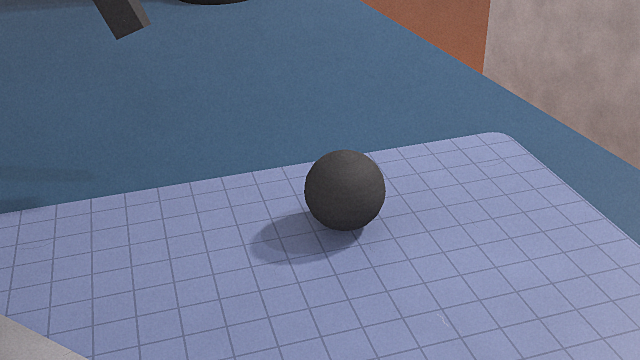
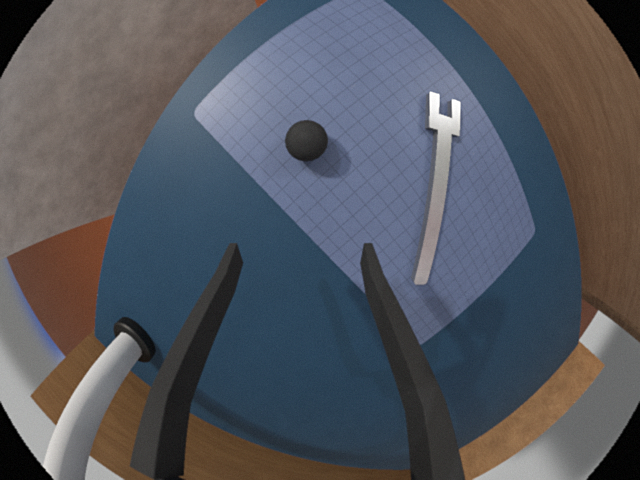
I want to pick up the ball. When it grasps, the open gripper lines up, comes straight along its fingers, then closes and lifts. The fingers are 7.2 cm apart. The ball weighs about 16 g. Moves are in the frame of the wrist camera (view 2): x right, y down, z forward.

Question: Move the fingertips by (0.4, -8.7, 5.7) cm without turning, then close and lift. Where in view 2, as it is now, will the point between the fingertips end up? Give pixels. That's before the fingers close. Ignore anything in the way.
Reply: (311, 149)

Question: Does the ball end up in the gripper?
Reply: Yes.

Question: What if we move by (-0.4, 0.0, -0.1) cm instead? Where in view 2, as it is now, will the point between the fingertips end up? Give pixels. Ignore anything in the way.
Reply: (293, 254)

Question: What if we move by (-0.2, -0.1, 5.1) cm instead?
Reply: (303, 248)

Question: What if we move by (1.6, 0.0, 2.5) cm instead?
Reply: (325, 251)

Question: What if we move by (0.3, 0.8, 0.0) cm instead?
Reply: (304, 267)

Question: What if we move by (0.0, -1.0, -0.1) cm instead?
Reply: (299, 237)

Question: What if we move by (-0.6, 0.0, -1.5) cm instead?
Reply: (285, 255)

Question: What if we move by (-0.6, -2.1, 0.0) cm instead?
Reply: (290, 218)

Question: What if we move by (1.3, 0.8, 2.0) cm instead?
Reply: (322, 264)
